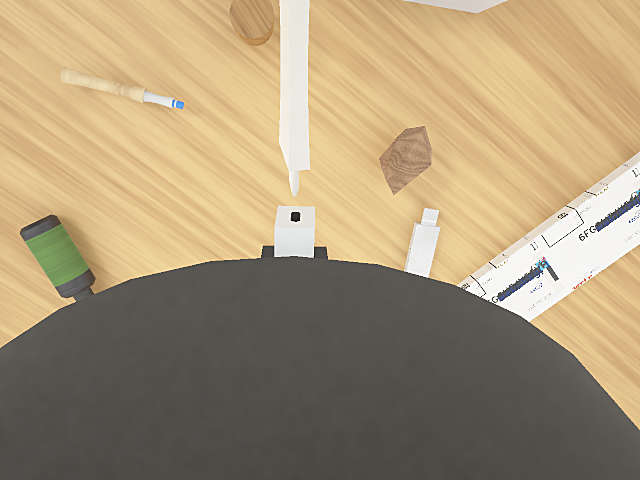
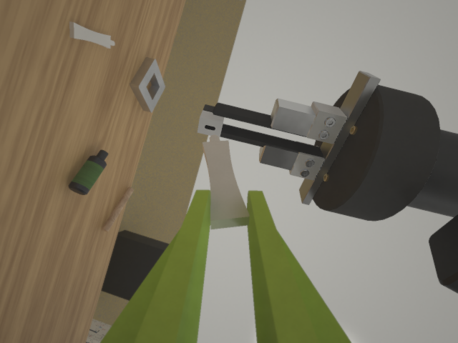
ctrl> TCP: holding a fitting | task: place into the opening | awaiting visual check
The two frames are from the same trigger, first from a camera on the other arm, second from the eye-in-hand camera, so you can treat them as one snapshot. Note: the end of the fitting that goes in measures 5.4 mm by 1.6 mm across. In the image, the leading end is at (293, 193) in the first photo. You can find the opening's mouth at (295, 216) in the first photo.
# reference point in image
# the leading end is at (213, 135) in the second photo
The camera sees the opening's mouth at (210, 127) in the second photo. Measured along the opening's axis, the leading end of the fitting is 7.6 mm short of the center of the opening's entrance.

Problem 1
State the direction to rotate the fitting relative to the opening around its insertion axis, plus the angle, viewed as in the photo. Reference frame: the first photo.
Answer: clockwise, 13°
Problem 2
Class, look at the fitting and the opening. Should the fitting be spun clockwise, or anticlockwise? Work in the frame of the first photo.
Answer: clockwise
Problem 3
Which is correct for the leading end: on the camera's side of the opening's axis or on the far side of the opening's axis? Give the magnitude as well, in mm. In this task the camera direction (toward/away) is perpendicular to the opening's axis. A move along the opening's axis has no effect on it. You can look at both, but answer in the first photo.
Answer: 3 mm to the camera's side
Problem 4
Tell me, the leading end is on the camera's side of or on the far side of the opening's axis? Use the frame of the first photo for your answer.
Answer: camera's side
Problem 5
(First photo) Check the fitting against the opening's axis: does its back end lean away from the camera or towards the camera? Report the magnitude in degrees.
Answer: 12° towards
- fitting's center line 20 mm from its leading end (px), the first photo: (293, 115)
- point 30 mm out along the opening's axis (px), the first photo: (297, 95)
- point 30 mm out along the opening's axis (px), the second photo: (202, 154)
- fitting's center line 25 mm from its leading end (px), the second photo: (218, 161)
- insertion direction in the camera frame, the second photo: [0.05, -0.58, 0.81]
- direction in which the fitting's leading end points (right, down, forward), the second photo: [-0.14, -0.61, 0.78]
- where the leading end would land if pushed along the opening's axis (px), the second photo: (215, 129)
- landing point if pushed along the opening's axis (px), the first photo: (293, 221)
